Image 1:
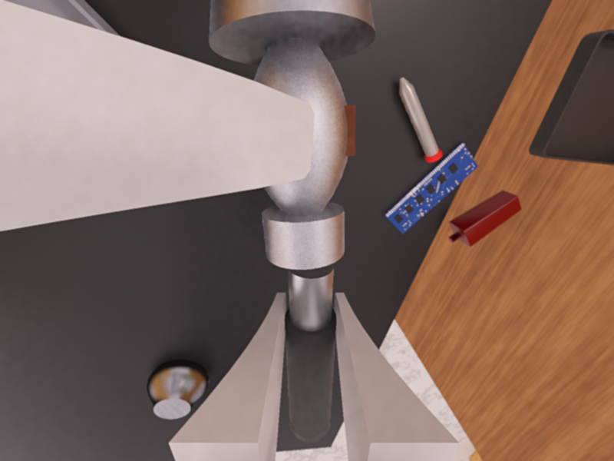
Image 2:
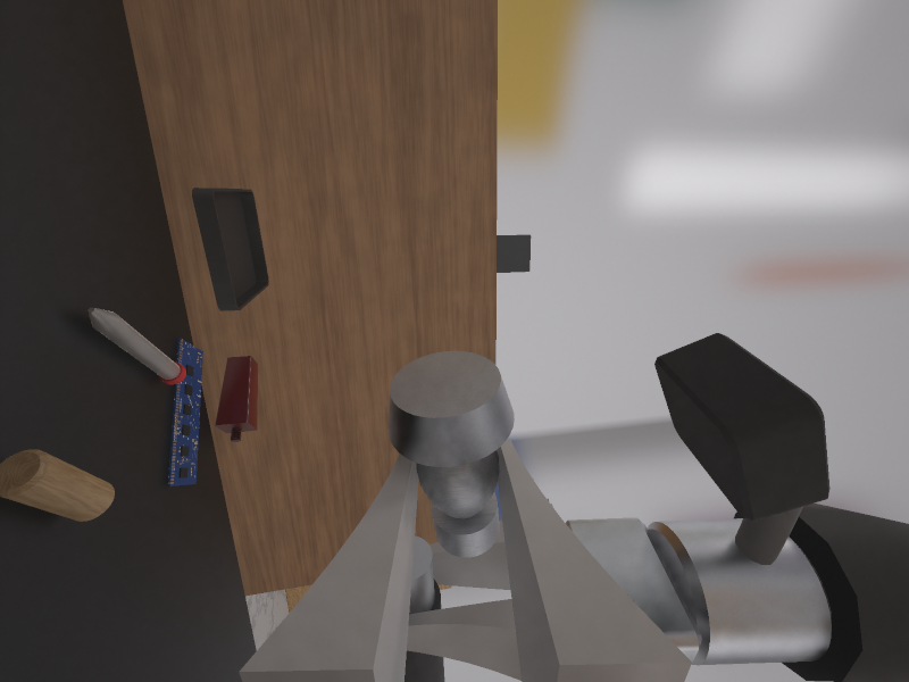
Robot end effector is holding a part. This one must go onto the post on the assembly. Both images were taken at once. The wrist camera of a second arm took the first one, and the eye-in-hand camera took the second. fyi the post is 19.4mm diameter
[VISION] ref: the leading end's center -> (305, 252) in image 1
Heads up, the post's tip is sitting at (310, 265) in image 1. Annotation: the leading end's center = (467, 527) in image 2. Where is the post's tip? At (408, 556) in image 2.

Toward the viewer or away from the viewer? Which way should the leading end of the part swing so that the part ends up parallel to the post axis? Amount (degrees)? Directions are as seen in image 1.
Away, 5.9 degrees
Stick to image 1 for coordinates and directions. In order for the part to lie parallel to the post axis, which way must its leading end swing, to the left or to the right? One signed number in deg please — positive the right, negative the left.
-3.0
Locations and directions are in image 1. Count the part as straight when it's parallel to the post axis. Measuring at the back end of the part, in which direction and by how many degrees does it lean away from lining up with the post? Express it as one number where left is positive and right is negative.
+3.0°
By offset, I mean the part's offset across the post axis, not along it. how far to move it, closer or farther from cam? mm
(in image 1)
farther, 23.7 mm
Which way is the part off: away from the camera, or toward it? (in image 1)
toward
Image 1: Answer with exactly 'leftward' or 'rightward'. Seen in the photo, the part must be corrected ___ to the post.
rightward
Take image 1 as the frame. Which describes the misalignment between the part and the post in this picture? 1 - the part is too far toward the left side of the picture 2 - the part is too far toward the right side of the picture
1
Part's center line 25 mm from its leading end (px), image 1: (300, 169)
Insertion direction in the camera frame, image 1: [0.00, 0.89, 0.45]
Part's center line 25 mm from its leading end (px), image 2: (460, 482)
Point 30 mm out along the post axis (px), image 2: (402, 505)
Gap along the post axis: 20.1 mm
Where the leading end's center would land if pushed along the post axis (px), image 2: (467, 560)
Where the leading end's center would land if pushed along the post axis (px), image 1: (305, 302)
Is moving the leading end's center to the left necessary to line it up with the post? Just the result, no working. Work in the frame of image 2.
Yes
